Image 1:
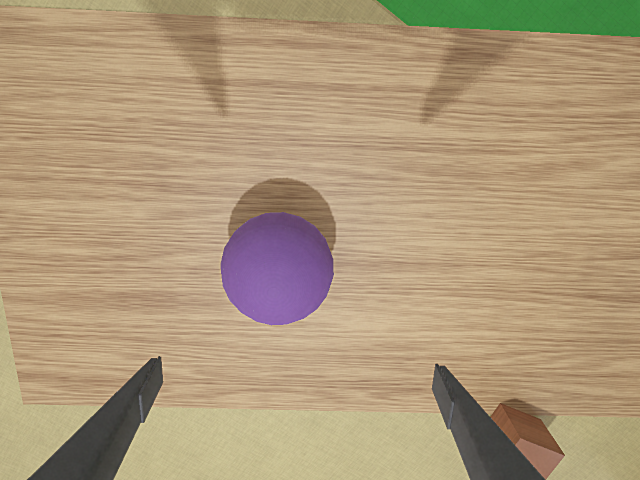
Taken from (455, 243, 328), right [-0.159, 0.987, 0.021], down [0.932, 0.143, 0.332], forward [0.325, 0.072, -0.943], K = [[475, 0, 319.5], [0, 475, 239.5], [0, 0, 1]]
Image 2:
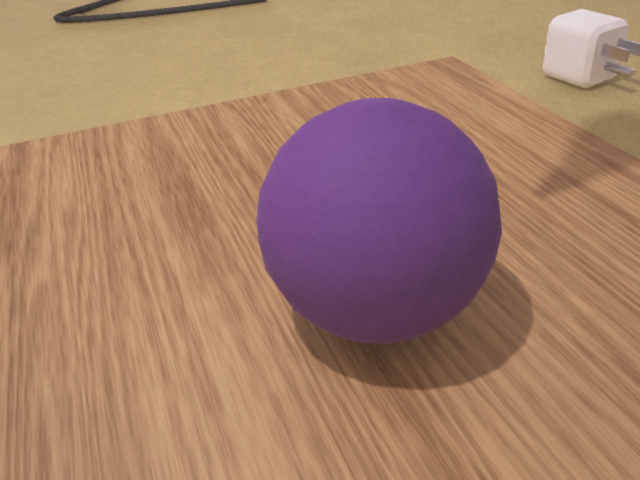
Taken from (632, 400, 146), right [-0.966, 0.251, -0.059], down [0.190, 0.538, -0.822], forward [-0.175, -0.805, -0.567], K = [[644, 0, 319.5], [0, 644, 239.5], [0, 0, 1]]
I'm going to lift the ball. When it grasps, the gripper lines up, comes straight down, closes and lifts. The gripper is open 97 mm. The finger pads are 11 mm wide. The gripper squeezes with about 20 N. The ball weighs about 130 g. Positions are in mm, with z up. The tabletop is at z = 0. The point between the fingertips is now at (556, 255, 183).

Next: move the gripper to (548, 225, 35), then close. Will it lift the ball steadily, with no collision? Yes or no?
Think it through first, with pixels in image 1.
Open fingertips: (183, 218) and (335, 223)
Their height above the table: 35 mm
Way in: clear.
The fingers overlap it by 27 mm from their tips.
They only catch its edge, so the first finger pushes it aside.
Answer: No

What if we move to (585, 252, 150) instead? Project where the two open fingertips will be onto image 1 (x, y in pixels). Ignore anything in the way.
(173, 381) and (392, 386)

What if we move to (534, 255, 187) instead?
(161, 321) and (450, 329)

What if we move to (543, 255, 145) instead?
(190, 291) and (418, 298)
